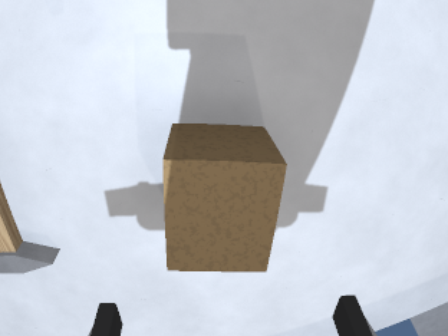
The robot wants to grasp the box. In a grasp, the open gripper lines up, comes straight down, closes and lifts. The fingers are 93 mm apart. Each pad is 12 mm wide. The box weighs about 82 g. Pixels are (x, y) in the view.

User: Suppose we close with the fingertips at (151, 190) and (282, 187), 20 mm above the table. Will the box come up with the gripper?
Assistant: Yes.
